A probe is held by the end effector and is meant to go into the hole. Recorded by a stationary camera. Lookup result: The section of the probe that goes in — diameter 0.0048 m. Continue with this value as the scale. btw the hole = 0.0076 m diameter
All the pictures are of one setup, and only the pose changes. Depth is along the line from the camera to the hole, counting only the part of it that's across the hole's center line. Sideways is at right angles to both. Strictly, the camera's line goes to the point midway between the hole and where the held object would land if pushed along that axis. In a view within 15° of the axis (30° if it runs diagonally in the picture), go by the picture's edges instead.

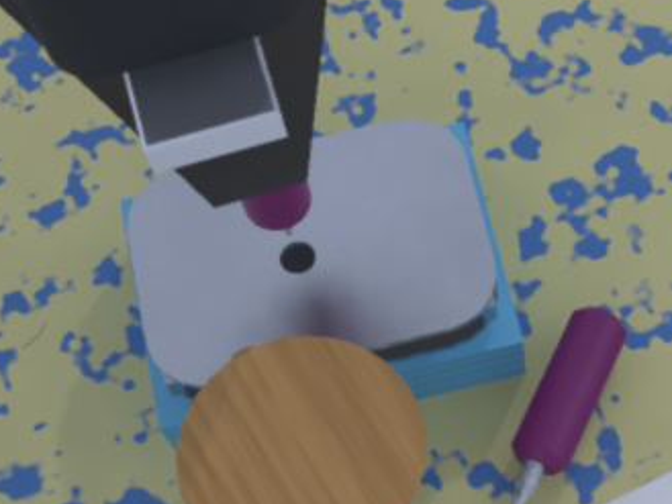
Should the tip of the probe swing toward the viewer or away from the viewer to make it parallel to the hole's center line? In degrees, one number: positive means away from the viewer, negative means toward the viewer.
0
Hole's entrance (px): [297, 257]
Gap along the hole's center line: 10.7 mm

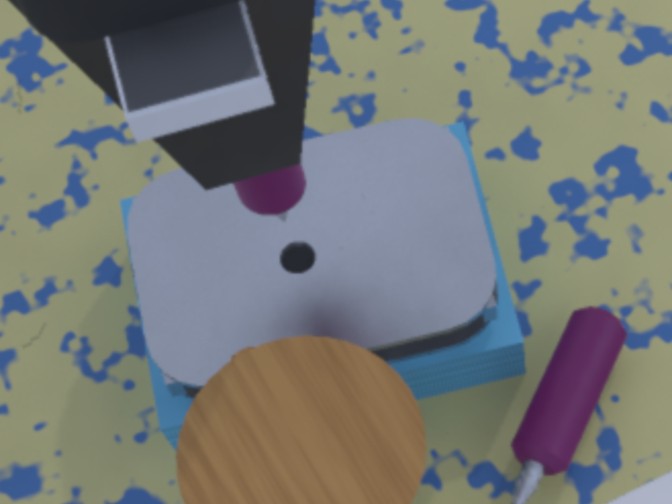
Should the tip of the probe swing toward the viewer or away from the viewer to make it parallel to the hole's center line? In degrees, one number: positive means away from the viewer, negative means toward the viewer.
0
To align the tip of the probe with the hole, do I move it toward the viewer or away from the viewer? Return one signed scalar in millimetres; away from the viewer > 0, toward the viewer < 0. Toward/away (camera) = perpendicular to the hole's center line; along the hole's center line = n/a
0.0
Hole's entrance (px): [297, 257]
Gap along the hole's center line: 16.7 mm

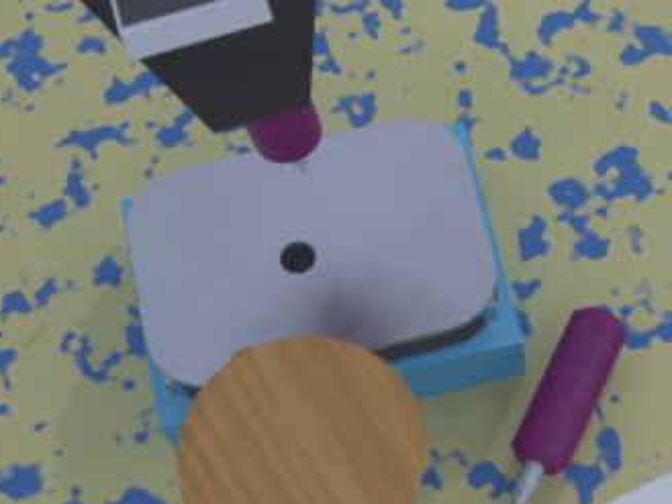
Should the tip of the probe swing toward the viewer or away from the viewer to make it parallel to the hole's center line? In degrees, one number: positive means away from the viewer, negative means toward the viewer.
+1
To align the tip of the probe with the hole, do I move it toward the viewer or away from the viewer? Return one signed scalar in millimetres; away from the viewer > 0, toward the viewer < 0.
-4.7
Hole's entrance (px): [297, 257]
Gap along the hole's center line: 24.6 mm

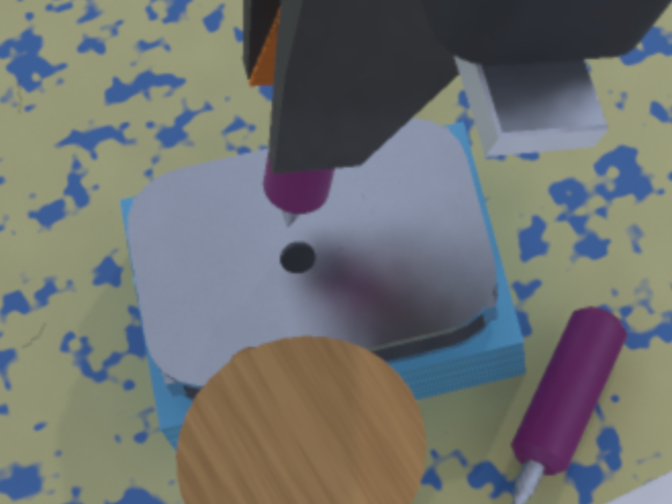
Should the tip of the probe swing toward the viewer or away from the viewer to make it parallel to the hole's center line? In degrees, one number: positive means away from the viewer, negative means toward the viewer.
+1
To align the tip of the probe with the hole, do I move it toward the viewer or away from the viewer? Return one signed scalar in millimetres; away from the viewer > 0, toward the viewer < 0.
-5.3
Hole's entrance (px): [297, 257]
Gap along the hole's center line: 4.5 mm

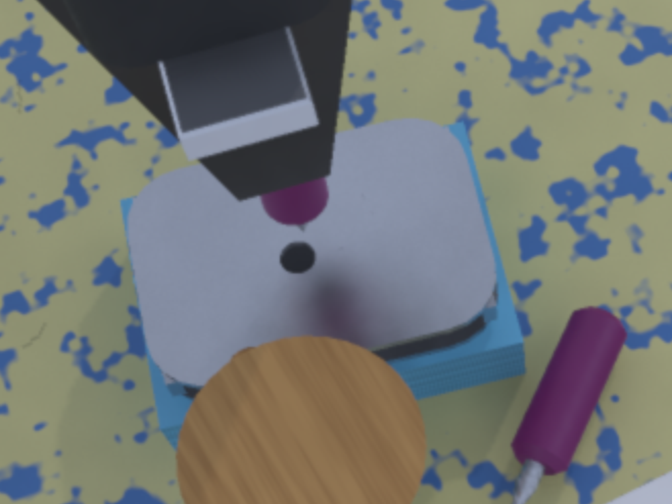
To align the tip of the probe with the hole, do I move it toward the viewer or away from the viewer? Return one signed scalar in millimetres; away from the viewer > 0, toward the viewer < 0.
-1.8
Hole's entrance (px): [297, 257]
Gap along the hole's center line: 7.2 mm

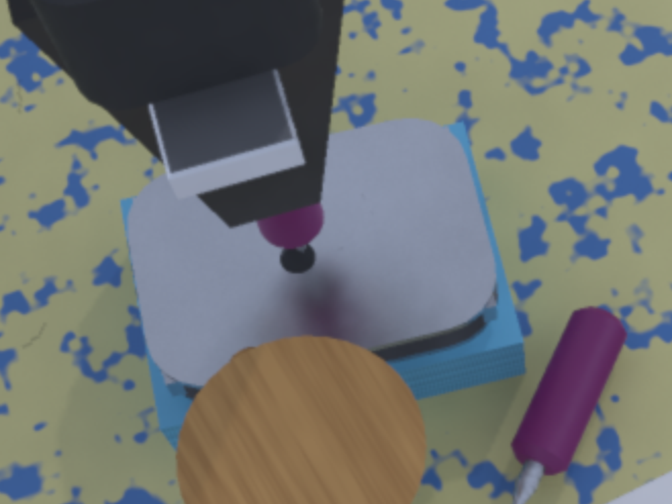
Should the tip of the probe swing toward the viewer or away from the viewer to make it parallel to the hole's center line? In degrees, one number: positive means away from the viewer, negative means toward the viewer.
0
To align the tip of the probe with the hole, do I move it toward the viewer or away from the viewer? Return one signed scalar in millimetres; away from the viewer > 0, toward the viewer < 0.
0.0
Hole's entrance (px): [297, 257]
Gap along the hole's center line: 1.9 mm

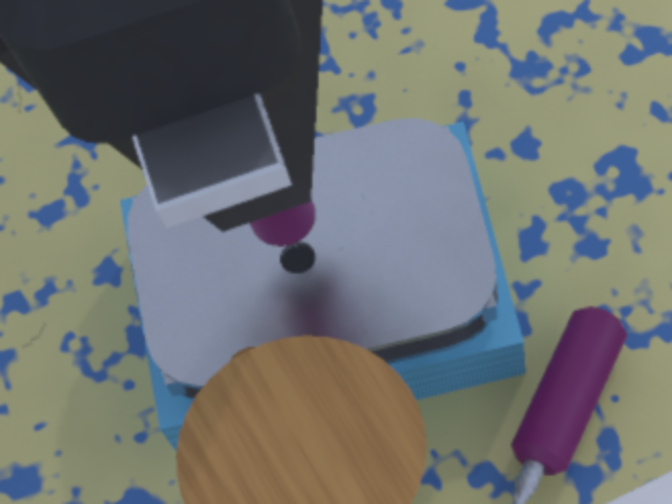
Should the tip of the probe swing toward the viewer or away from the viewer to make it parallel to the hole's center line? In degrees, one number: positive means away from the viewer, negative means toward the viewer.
-2
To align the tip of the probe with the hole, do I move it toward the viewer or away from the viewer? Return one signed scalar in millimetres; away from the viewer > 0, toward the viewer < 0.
-1.3
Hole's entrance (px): [297, 257]
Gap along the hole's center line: 2.3 mm
